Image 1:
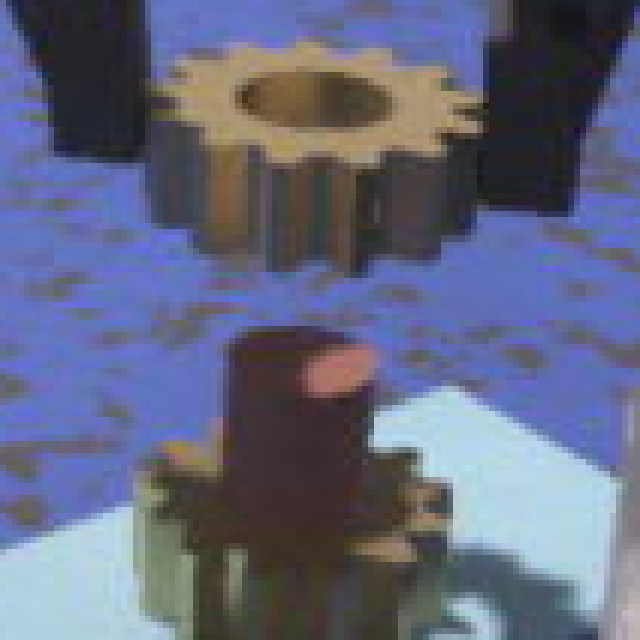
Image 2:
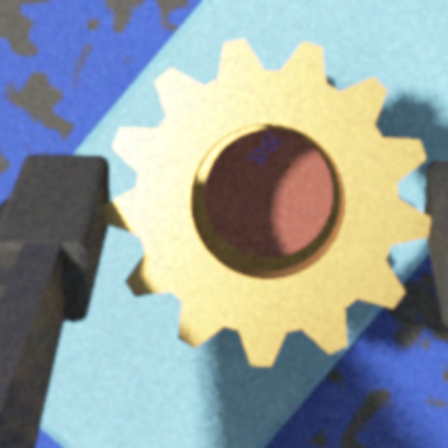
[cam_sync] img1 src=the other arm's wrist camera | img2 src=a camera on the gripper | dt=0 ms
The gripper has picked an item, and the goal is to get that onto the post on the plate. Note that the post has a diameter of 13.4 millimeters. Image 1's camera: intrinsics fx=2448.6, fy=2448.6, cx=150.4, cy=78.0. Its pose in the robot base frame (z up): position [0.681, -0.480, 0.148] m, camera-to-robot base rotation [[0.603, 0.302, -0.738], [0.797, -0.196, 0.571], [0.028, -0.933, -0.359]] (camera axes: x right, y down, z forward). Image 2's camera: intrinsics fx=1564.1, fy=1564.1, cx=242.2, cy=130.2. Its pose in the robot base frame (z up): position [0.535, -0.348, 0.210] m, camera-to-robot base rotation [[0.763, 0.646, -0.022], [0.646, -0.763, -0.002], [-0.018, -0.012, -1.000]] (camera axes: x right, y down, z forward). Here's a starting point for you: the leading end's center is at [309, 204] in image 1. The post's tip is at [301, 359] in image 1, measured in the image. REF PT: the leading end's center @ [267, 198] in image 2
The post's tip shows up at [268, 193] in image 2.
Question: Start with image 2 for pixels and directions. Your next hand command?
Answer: It's lined up and straight, so slide it straight on.
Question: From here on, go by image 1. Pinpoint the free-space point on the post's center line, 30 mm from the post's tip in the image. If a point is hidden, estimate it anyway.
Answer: [319, 39]
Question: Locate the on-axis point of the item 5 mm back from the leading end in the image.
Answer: [312, 150]
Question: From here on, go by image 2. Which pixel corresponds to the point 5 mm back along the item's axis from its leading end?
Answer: [267, 199]
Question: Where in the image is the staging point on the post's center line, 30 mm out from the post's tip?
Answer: [267, 202]
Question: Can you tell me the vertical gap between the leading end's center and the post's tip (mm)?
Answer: 15.0 mm
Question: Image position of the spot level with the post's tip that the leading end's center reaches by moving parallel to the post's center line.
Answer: [267, 193]
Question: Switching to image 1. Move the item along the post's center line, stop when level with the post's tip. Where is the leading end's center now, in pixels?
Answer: [301, 359]
